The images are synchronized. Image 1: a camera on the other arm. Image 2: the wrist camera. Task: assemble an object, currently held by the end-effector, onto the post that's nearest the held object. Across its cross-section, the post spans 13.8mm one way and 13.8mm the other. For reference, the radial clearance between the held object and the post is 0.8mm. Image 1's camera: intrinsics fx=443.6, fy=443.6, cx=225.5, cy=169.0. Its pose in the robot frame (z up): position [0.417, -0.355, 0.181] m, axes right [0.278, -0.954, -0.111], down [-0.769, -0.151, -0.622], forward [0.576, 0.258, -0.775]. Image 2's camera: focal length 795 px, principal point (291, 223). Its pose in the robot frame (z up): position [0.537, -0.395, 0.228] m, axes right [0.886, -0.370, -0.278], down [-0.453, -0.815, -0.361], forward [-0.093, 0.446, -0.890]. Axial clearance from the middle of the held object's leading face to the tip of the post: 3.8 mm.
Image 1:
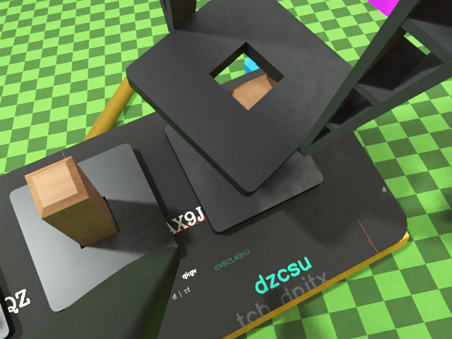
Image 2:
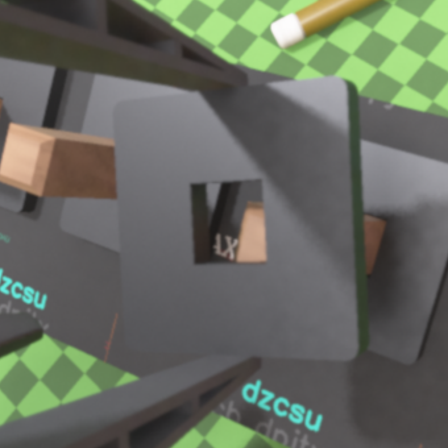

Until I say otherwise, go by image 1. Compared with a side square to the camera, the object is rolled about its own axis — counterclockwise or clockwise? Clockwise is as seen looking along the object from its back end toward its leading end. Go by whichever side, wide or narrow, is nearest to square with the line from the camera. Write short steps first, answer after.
Across its leading end, its midline runs from (186, 31) to (305, 141)
Square to the camera, that would run from (163, 63) to (324, 106)
So it's rolled about 31° clockwise
So: clockwise

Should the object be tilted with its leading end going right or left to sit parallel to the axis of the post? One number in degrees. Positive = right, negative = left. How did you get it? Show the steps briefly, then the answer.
Leading end at (244, 85)
10 mm back along its center line: (248, 68)
If it were straight, that would be at (248, 67)
The difference has a component of 0.9 px right
At about 3.6 px/mm, that's 0.9 / 3.6 = 0.2 mm
Its back end leans asin(0.2 / 10) = 1° that way, so its leading end points left
So: 1

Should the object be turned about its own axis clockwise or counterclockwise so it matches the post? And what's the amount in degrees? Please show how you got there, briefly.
Across its leading end, its midline runs from (186, 31) to (305, 141)
Matched to the post, that would run from (207, 19) to (284, 157)
So it's rolled about 19° counterclockwise
So: clockwise, 19 degrees
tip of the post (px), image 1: (259, 96)
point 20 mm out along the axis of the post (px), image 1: (270, 60)
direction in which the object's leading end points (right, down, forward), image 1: [-0.08, 0.28, 0.96]
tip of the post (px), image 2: (264, 245)
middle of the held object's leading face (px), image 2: (243, 221)
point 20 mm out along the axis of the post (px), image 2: (213, 248)
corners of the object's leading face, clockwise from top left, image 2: (130, 104), (358, 78), (370, 354), (143, 345)
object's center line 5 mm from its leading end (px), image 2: (230, 222)
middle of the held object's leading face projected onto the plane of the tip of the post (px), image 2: (251, 221)
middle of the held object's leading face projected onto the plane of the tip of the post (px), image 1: (243, 91)
